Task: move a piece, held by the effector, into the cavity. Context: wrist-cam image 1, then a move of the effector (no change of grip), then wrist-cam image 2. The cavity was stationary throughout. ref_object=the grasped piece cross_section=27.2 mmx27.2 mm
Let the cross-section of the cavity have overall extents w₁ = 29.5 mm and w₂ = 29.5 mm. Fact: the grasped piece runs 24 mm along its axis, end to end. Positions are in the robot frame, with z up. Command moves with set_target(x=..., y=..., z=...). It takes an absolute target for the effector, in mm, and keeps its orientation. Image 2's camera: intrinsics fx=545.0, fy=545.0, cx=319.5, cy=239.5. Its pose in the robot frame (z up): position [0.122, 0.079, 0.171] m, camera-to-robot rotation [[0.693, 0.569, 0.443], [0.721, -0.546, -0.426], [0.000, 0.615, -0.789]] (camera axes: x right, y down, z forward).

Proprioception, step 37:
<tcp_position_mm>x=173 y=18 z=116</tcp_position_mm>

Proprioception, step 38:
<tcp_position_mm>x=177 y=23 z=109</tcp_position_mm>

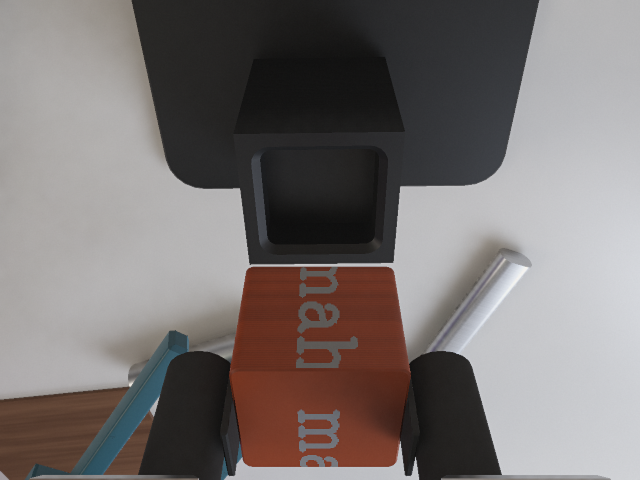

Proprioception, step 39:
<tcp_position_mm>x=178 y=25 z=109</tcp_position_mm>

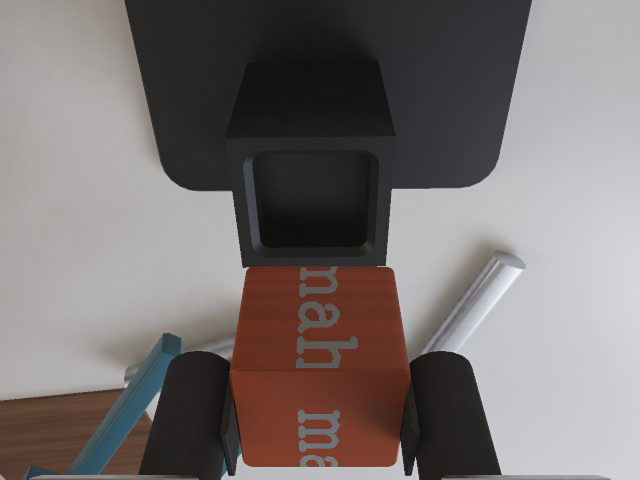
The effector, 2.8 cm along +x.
set_target(x=206, y=25, z=109)
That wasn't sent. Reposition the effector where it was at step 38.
set_target(x=177, y=23, z=109)
